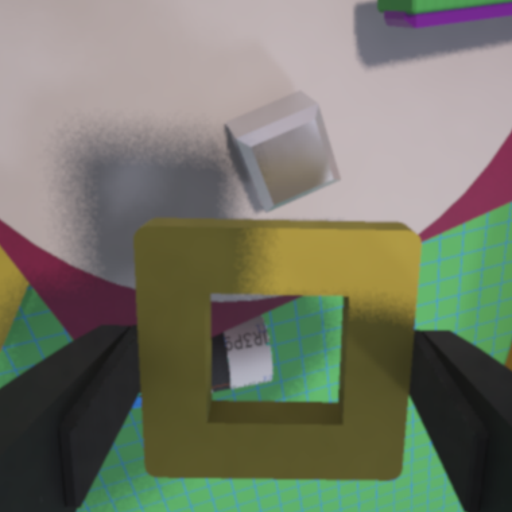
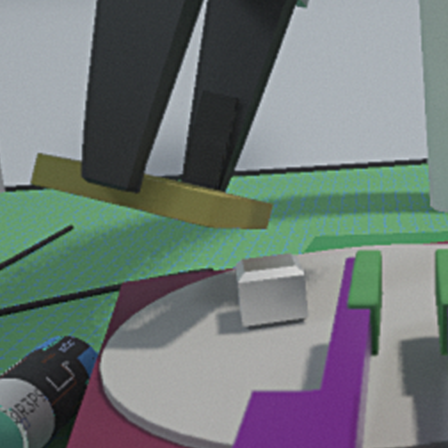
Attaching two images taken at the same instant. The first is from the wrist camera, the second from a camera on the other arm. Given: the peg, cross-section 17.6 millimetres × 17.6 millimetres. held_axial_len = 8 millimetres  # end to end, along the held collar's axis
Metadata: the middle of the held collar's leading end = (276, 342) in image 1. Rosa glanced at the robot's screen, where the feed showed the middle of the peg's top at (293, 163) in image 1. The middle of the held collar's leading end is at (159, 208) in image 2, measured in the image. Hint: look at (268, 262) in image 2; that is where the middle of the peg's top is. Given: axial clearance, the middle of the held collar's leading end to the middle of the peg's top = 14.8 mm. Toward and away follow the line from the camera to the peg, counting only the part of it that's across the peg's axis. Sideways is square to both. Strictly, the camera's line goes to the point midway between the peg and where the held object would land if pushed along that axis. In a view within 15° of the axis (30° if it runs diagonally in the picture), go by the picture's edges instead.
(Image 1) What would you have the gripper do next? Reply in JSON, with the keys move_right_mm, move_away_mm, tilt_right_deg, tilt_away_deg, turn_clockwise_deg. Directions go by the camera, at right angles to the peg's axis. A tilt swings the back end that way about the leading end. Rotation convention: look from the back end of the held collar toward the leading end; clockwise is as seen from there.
{"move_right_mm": 20.5, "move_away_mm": -26.3, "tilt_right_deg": 6, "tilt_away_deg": 20, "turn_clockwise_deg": -22}
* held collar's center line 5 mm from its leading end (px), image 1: (275, 353)
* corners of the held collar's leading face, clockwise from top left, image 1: (144, 217), (411, 221), (392, 454), (155, 451)
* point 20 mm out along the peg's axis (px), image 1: (327, 203)
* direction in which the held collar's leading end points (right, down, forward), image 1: [-0.01, -0.23, 0.97]
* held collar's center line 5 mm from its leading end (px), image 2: (163, 191)
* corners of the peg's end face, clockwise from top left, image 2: (242, 259), (290, 253), (295, 265), (244, 272)
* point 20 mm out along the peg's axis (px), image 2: (261, 191)
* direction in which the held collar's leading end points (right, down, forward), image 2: [-0.23, 0.97, -0.03]
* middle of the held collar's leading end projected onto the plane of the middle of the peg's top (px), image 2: (165, 258)
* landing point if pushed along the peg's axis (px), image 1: (259, 301)
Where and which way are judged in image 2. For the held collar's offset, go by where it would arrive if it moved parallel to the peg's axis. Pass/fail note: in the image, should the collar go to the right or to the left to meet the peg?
To the right
